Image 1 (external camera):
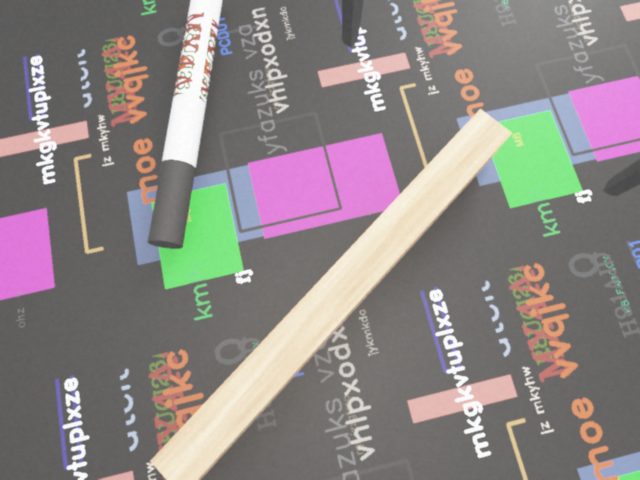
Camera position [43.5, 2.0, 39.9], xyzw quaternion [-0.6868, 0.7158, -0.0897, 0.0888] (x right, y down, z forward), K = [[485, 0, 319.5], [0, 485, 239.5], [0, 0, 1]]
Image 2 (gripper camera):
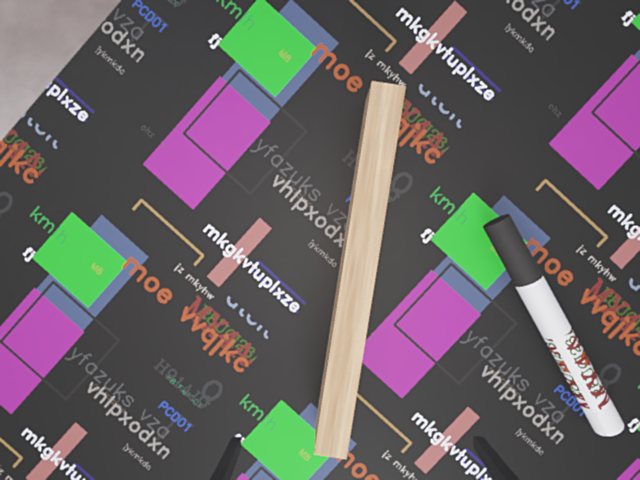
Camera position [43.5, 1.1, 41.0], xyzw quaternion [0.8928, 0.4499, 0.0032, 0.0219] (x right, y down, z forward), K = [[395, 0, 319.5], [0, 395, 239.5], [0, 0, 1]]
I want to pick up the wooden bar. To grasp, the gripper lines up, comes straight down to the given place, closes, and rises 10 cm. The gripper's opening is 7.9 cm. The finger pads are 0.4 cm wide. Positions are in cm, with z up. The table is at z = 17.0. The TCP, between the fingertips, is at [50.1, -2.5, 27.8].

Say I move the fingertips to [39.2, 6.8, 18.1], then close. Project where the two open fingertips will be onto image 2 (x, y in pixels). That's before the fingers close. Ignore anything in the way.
[291, 103] and [430, 101]

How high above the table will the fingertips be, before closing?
1.1 cm

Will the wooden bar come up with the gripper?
Yes

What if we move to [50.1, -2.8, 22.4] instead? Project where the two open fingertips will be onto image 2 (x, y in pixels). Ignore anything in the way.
[260, 383] and [425, 382]

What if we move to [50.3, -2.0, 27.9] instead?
[255, 438] and [488, 437]
